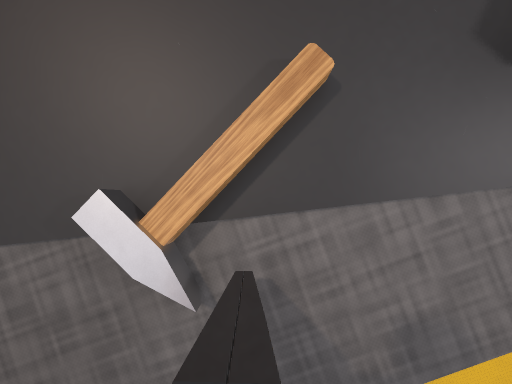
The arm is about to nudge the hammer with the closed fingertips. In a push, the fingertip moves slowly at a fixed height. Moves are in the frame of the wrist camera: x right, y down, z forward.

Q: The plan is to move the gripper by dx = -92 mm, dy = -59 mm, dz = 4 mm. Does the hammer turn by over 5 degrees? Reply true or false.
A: false

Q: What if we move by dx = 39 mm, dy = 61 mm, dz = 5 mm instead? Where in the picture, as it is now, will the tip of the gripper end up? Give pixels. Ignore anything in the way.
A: (311, 375)

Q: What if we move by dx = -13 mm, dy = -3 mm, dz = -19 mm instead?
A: (216, 280)

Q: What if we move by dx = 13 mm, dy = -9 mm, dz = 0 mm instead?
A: (267, 257)

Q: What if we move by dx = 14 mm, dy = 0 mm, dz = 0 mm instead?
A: (268, 273)
